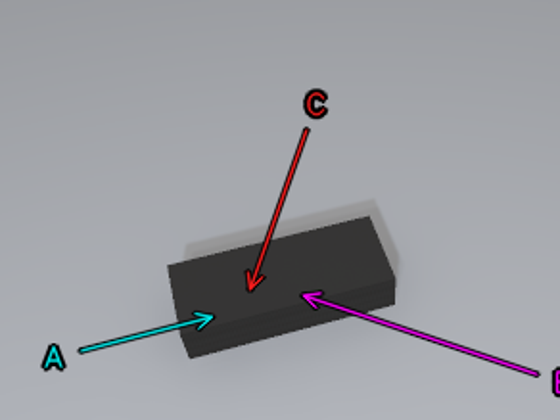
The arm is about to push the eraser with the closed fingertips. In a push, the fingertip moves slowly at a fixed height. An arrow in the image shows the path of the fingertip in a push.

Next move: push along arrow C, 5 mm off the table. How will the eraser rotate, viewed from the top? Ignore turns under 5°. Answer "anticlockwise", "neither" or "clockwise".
anticlockwise
